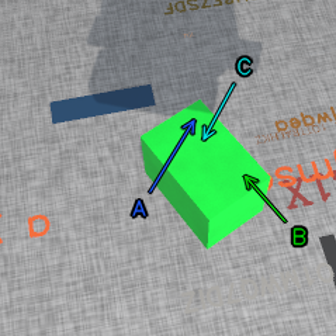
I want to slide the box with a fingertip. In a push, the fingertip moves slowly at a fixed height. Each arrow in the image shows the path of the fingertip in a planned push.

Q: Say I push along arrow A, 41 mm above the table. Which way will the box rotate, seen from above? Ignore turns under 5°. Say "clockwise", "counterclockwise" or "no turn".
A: clockwise
